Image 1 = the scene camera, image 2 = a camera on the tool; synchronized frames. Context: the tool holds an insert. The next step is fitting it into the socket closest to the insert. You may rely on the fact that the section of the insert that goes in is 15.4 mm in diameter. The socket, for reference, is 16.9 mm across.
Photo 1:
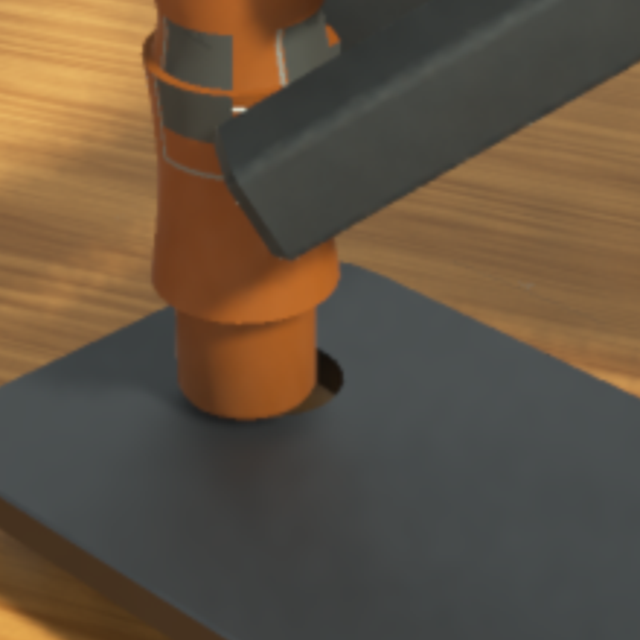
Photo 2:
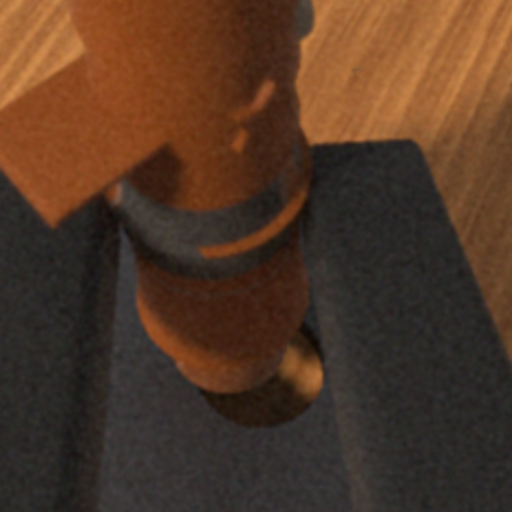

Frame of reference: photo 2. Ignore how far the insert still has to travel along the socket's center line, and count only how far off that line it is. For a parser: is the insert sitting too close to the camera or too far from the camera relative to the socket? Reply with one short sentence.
It is too far from the camera.
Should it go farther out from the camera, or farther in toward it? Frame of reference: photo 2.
Farther in toward the camera, 2.8 mm.
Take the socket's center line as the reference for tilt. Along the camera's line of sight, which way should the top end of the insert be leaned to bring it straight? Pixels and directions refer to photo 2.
Toward the camera
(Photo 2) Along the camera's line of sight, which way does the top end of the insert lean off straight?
Away from the camera
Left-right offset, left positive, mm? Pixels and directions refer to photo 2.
3.9 mm
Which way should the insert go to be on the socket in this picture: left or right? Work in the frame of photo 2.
right
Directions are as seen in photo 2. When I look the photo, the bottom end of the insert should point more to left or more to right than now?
left
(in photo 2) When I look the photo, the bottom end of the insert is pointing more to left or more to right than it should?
right
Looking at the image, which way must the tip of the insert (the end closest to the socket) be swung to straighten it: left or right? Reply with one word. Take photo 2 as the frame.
left
